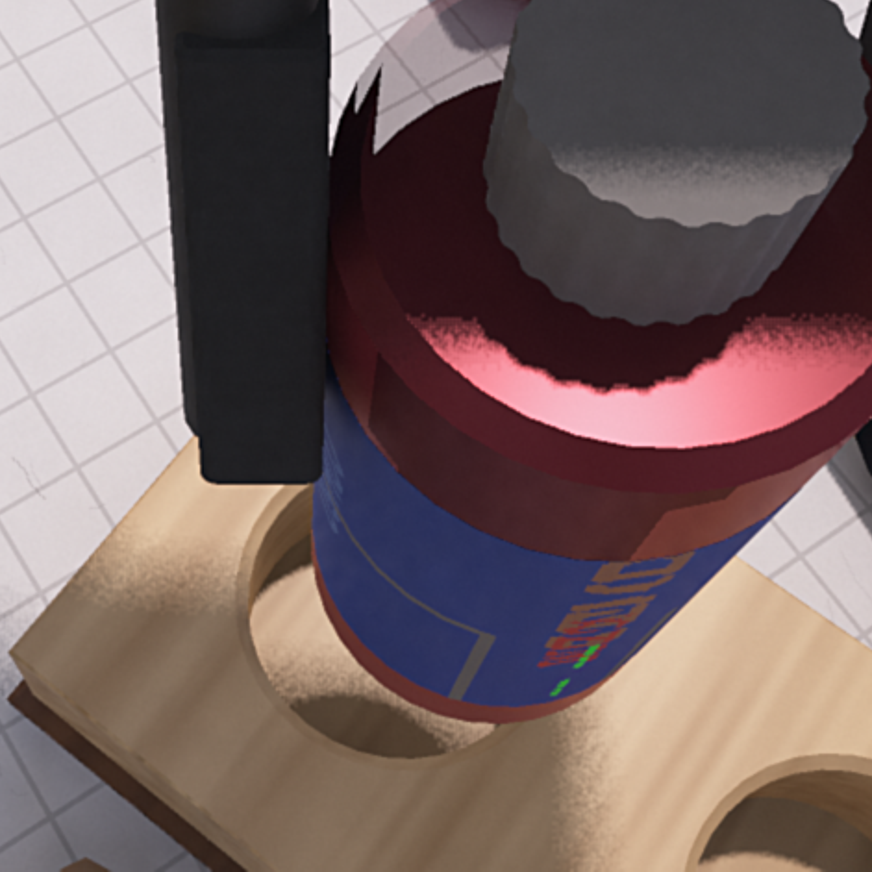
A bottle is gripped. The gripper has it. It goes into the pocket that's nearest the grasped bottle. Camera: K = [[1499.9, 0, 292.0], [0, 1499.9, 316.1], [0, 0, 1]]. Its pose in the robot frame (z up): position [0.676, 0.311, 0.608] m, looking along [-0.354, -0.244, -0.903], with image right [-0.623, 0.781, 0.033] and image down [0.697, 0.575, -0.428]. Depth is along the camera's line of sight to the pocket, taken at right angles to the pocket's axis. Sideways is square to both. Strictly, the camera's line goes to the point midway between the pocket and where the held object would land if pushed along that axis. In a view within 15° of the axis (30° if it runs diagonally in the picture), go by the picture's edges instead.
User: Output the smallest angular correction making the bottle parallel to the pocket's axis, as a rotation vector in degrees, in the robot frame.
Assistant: [-1, -2, 0]
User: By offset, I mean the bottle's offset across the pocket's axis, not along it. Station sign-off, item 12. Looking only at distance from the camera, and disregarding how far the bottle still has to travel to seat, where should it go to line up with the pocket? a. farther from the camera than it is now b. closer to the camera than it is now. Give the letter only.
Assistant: a
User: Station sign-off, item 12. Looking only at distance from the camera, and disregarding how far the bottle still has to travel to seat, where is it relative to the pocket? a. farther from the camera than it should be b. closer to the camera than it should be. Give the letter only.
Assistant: b
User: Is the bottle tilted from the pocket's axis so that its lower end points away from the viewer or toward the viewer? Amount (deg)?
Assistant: 2° away
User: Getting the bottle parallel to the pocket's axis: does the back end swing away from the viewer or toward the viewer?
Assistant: Away
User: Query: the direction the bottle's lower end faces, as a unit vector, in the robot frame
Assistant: [-0.03, 0.02, -1.00]
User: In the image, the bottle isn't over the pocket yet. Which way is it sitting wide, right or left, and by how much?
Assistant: Right, 6.5 mm
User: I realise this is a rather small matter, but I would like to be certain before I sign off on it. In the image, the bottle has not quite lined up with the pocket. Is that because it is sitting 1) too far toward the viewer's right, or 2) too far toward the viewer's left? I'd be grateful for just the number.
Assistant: 1
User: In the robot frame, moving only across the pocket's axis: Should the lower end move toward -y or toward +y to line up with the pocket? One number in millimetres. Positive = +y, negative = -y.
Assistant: -6.8
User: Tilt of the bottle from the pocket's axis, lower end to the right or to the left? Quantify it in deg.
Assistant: 1° right
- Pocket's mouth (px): (401, 598)
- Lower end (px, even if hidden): (482, 551)
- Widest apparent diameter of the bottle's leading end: 311 px
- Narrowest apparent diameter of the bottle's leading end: 293 px
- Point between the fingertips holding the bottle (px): (573, 368)
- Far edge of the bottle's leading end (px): (539, 421)
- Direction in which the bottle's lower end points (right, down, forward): [0.00, 0.41, 0.91]
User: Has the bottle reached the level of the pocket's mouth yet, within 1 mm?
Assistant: No
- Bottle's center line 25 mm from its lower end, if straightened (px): (522, 474)
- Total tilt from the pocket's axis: 2°
